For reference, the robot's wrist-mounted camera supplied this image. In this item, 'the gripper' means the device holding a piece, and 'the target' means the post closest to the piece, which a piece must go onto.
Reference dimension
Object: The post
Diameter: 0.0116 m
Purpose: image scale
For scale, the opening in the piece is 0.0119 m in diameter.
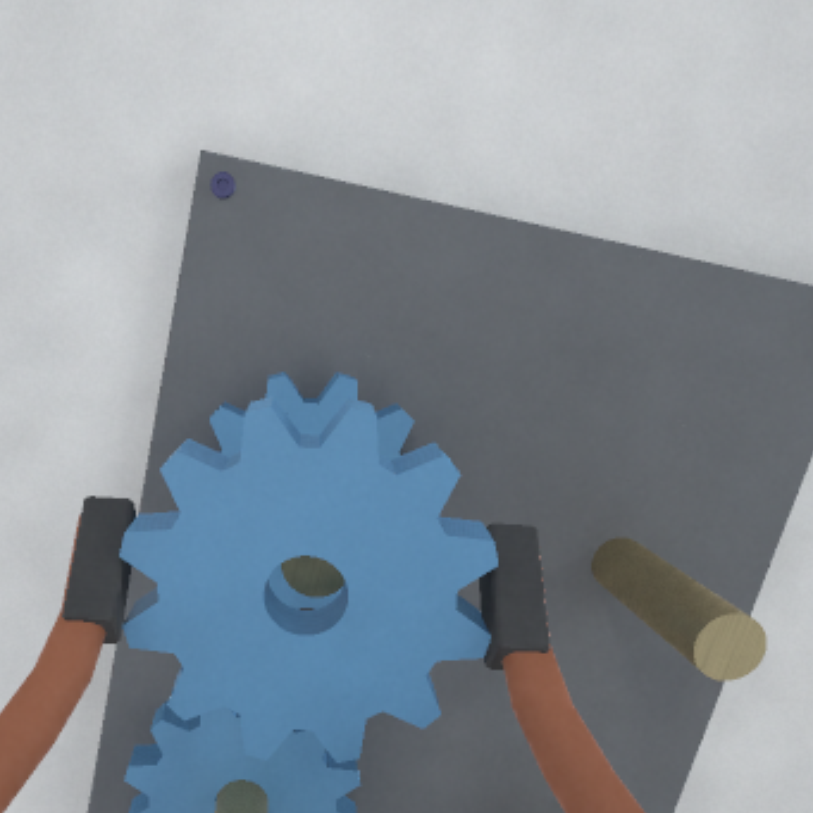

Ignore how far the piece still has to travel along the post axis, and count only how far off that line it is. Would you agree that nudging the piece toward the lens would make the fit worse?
Yes
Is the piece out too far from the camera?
No
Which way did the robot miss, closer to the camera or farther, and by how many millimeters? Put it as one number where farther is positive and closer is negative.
-1 mm
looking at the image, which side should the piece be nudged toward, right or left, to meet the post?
right
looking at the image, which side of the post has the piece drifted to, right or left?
left
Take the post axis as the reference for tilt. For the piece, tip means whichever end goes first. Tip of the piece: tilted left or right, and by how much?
Right by 2°
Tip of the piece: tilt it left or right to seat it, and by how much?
Left by 2°
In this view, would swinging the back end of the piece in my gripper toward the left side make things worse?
Yes
